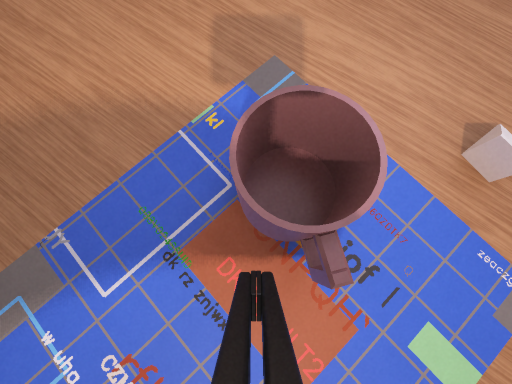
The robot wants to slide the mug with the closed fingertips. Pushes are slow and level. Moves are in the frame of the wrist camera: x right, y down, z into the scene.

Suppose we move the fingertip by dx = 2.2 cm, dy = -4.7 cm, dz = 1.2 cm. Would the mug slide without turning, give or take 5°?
Yes.
